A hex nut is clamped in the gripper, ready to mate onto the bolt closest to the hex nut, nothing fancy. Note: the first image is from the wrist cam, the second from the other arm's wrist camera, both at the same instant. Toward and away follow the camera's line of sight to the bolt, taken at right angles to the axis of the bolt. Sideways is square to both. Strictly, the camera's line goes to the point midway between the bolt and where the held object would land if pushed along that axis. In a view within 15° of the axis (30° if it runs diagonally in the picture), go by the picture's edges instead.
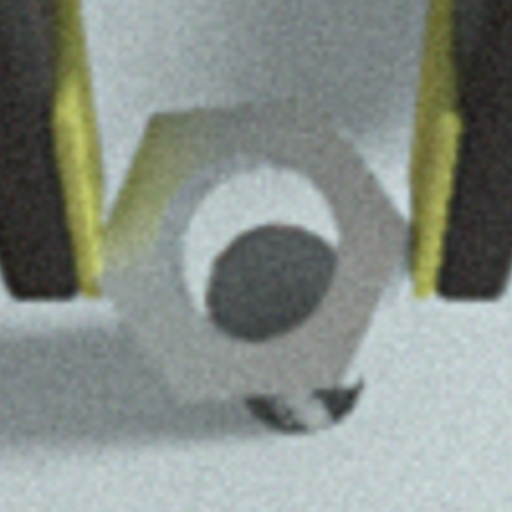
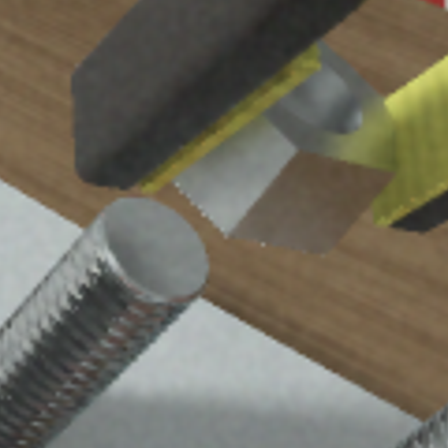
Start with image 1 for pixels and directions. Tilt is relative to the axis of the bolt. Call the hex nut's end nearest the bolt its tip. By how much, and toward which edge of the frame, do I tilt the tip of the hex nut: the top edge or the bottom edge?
10° toward the bottom edge
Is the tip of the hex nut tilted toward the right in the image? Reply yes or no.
yes
